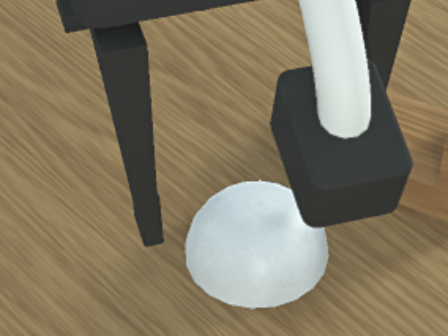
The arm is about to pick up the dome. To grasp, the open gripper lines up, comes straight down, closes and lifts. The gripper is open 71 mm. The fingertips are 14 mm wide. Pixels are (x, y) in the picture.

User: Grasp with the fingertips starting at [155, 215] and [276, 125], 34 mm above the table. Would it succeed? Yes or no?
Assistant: No
